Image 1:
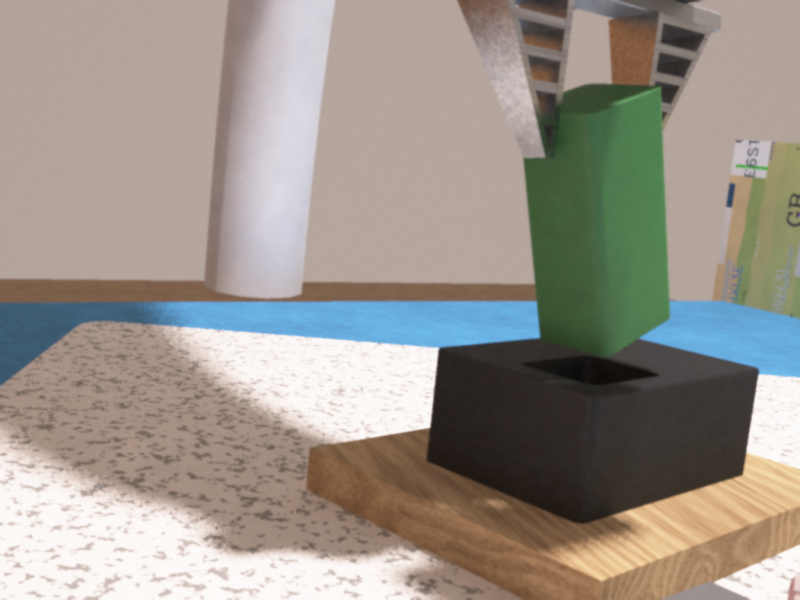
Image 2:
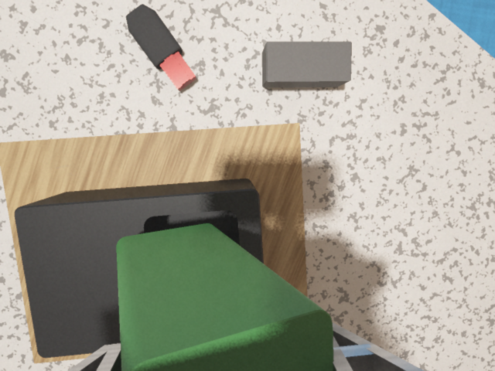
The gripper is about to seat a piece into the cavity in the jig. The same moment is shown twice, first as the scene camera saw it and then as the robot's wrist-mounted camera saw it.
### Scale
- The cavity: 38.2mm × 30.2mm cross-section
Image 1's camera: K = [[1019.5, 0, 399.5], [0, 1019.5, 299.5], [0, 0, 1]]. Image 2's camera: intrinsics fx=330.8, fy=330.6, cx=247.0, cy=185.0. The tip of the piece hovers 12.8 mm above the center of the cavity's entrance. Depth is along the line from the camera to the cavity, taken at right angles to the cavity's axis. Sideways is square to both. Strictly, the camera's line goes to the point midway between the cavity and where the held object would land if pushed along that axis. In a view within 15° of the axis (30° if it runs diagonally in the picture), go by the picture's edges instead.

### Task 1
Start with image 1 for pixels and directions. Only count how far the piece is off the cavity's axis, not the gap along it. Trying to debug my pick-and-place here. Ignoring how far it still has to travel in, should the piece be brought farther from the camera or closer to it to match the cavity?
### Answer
Closer
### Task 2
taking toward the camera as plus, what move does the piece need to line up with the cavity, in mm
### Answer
+6.8 mm
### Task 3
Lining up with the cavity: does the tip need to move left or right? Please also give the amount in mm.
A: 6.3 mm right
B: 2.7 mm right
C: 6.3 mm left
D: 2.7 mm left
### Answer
D
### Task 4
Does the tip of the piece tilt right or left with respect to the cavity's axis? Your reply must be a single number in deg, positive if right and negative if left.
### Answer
10
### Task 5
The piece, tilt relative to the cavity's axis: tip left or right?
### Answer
Right
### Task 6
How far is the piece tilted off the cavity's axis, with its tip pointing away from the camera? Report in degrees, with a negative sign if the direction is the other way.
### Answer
15
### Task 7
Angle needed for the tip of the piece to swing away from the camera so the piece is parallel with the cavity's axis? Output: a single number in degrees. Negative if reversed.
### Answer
-15
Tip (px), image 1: (605, 327)
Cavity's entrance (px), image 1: (591, 369)
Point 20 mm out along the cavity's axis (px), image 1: (599, 307)
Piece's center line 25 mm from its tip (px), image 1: (600, 254)
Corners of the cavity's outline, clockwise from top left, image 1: (515, 363), (588, 354), (665, 375), (594, 386)
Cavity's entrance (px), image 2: (193, 249)
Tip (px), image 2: (171, 265)
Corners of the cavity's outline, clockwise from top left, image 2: (142, 217), (237, 209), (242, 279), (150, 287)
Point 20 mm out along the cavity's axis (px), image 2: (188, 267)
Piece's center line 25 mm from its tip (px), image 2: (185, 292)
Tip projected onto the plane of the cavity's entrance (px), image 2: (176, 254)
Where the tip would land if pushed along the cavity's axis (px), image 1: (600, 366)
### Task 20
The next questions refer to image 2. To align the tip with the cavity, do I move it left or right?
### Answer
Right
